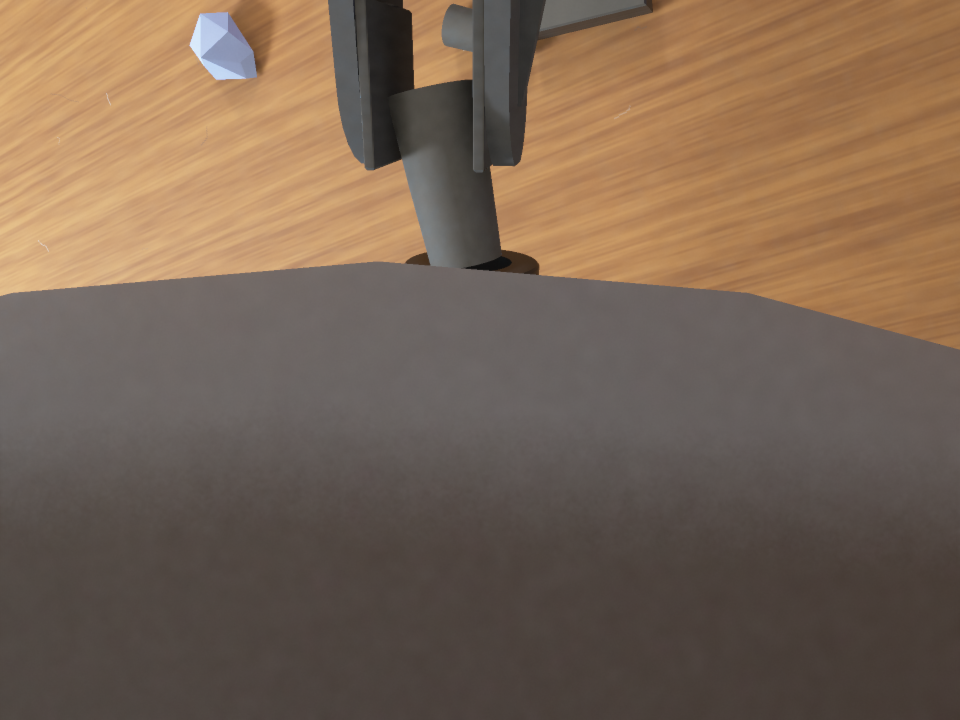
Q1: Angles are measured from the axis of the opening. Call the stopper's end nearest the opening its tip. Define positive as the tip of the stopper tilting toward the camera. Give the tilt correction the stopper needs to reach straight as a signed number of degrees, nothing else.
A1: -5
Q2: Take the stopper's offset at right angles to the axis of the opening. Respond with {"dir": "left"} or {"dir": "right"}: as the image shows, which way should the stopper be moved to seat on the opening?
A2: {"dir": "right"}
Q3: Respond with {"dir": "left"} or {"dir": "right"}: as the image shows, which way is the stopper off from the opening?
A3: {"dir": "left"}
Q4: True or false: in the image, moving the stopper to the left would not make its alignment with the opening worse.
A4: False
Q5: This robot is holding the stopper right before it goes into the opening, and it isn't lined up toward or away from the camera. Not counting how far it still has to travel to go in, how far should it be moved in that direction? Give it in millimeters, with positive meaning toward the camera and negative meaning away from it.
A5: -5.0 mm
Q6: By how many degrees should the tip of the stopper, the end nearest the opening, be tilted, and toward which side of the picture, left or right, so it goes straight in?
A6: 11° to the left
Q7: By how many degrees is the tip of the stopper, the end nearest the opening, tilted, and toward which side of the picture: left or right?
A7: 11° to the right
